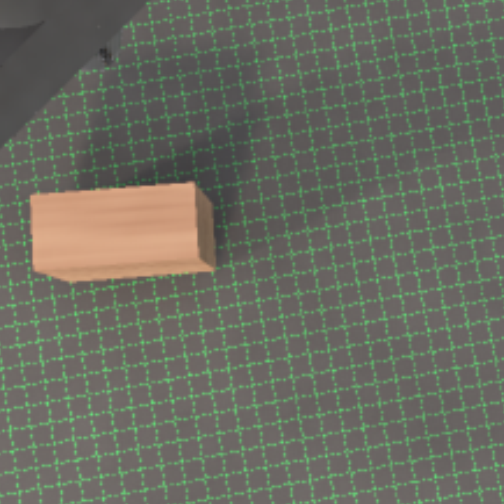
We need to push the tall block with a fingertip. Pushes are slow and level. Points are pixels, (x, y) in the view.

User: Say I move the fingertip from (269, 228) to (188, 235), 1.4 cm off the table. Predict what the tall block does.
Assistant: It slides along with almost no turn.
